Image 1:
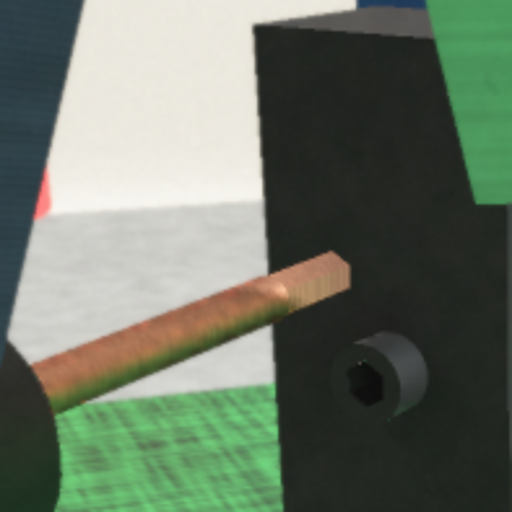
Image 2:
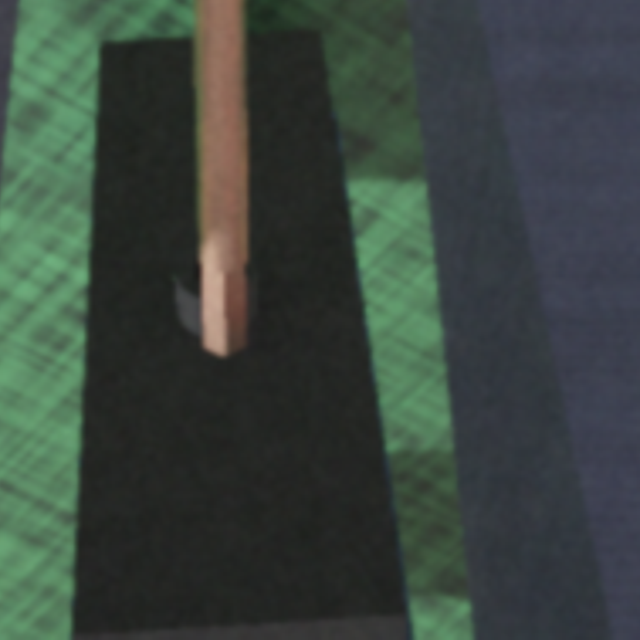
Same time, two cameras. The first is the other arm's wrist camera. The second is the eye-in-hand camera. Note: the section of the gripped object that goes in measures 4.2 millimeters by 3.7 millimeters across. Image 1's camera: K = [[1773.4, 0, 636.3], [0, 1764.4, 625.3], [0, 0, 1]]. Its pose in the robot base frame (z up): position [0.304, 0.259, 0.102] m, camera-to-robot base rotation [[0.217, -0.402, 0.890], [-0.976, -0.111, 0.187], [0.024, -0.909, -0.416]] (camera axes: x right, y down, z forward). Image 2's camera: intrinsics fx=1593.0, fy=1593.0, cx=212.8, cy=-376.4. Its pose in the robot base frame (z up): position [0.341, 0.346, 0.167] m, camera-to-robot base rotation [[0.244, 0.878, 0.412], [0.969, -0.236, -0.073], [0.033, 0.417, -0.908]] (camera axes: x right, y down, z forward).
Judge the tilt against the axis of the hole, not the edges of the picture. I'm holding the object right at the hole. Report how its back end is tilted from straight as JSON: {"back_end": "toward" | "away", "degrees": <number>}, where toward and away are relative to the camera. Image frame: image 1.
{"back_end": "away", "degrees": 2}

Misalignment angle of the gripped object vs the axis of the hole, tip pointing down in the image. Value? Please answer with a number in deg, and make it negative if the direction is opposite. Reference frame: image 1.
-1

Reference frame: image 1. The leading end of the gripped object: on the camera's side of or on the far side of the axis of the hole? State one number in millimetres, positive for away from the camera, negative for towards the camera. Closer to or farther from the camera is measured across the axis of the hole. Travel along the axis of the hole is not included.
-4.6

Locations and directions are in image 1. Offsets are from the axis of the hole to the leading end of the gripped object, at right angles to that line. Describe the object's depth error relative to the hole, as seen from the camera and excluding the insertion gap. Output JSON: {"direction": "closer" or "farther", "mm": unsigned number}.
{"direction": "closer", "mm": 4.6}
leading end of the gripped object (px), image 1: (334, 272)
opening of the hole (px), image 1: (365, 384)
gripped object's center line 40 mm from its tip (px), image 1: (28, 395)
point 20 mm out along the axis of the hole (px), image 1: (243, 442)
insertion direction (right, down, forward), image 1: [0.41, -0.37, 0.83]
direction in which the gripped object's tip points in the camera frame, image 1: [0.44, -0.39, 0.81]
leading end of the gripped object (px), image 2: (224, 339)
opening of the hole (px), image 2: (215, 267)
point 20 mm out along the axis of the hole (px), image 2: (205, 108)
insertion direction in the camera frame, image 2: [0.05, 0.91, 0.42]
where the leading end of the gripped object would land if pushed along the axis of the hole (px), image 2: (226, 367)
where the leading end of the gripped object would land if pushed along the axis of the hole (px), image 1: (354, 265)
